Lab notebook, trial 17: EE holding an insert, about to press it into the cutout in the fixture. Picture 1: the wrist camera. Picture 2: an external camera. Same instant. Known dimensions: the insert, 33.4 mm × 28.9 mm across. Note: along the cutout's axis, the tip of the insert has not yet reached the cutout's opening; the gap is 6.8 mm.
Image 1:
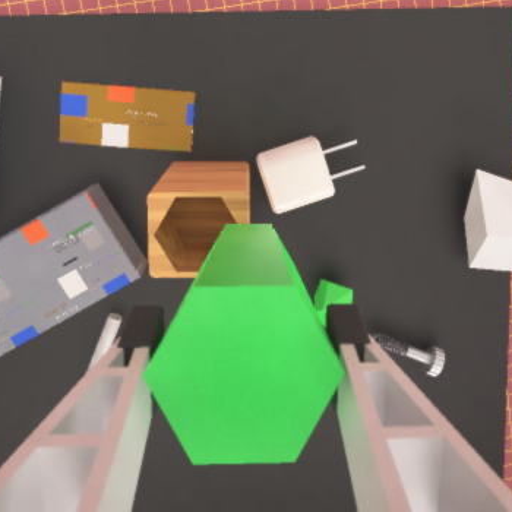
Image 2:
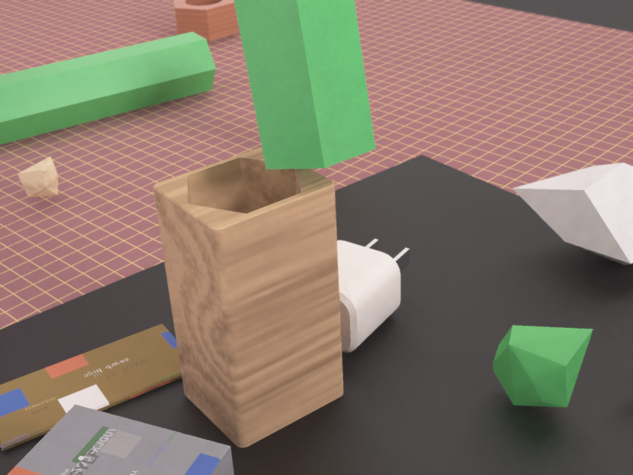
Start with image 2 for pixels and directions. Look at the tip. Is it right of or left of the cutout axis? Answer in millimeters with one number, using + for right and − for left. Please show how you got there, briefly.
Tip at [317, 150], cutout at [243, 183]
Gap along the axis ≈ 6.8 mm
Pushed straight in, it lands at [318, 173]
Its miss has a component of 76.4 px right
Scale that way ≈ 3.71 px/mm
Offset = 76.4 / 3.71 = 20.6 mm
Final answer: 20.6
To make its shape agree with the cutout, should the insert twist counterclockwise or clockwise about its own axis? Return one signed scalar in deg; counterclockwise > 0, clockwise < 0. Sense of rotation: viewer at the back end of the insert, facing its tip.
0
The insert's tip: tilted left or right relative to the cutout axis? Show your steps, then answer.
Tip at [317, 150]
30 mm back along its center line: [298, 38]
If it were straight, that would be at [311, 41]
The difference has a component of 12.2 px left
At about 3.94 px/mm, that's 12.2 / 3.94 = 3.1 mm
Its back end leans asin(3.1 / 30) = 6° that way, so its tip points right
Final answer: Right
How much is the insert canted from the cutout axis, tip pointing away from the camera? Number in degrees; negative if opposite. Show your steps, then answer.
If it were straight, the insert would be seen about 66° from end-on
It's seen about 74° from end-on
Its back end leans 74 - 66 = 8° farther from the camera, so its tip points closer to the camera
Final answer: -8
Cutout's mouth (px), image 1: [198, 234]
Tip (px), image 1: [248, 262]
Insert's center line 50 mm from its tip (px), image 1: [247, 288]
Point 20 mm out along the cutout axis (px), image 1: [194, 251]
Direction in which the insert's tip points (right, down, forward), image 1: [-0.05, 0.03, 1.00]
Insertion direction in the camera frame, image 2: [0.05, 0.87, 0.50]
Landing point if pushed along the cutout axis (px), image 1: [248, 256]
